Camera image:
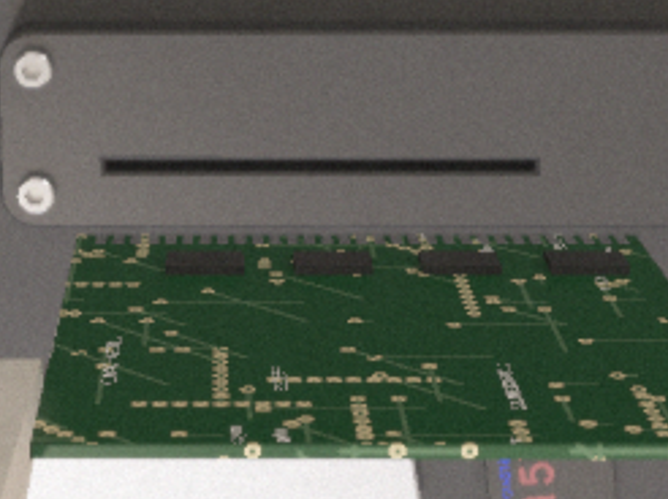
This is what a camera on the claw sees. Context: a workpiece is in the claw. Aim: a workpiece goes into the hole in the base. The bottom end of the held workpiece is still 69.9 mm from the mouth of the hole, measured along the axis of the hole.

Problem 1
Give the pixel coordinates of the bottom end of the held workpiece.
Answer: (356, 240)
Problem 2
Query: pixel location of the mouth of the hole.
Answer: (320, 166)
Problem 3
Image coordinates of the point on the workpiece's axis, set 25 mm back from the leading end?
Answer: (372, 307)
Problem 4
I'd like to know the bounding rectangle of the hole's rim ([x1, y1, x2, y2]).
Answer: [109, 160, 530, 172]
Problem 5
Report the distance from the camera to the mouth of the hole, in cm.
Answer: 30.8 cm
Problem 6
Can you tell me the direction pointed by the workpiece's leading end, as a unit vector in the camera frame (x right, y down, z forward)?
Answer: [0.00, -0.27, 0.96]
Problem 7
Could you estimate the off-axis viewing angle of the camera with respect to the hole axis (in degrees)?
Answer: 15°
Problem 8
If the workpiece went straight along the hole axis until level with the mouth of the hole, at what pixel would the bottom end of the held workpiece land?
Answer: (325, 105)
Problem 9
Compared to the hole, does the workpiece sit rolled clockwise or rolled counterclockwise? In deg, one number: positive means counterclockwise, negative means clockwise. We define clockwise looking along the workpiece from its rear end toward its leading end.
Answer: 0
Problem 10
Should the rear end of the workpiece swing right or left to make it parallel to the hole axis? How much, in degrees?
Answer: 0°
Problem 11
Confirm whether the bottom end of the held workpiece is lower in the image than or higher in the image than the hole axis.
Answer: Higher
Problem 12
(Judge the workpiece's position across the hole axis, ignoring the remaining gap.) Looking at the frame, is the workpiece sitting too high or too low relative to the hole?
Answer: Too high
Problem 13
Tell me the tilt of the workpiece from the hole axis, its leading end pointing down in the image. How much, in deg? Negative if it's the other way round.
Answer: 1
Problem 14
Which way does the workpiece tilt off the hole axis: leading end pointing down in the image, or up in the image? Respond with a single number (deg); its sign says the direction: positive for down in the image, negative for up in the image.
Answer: 1
